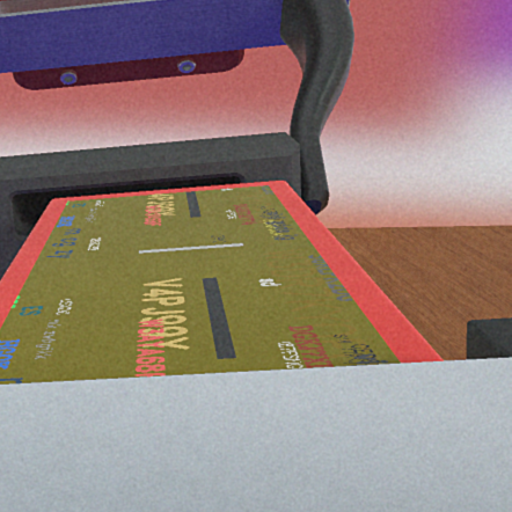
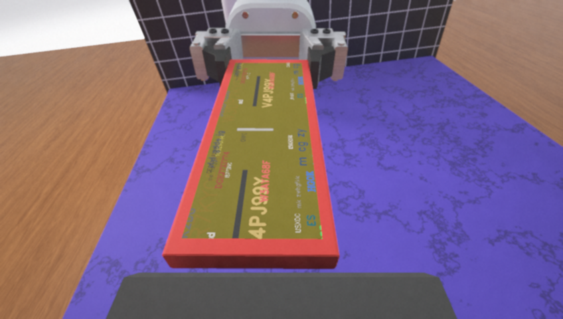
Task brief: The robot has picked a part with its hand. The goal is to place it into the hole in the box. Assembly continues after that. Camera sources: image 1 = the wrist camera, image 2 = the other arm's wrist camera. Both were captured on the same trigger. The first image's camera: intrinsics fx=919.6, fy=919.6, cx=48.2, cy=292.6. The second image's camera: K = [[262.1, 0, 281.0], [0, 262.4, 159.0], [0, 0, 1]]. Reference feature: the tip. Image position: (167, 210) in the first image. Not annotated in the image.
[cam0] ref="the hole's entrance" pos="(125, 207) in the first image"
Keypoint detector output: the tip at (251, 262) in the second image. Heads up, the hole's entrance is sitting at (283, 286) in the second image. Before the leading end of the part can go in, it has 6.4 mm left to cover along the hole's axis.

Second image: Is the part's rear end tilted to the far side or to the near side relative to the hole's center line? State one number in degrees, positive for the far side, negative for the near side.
-1.1

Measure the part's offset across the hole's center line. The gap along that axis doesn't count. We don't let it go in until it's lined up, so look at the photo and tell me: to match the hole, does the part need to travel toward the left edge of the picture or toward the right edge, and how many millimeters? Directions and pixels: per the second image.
Toward the right edge, 8.9 mm

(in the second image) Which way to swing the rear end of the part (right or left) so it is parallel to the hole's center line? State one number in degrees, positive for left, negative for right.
0.2

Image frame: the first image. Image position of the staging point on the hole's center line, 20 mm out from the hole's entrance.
(123, 227)

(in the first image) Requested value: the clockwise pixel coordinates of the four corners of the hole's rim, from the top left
(10, 195), (241, 176), (243, 220), (15, 237)

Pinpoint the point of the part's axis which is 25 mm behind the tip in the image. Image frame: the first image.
(169, 235)

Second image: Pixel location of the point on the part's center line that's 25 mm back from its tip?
(257, 193)

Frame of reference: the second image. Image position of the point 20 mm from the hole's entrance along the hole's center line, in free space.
(282, 222)

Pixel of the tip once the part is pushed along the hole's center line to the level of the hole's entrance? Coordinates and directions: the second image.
(249, 286)

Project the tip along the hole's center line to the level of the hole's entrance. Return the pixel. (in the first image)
(167, 204)

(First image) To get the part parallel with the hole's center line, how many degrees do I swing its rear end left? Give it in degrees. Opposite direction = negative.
-0.4

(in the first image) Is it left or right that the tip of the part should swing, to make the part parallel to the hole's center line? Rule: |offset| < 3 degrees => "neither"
neither
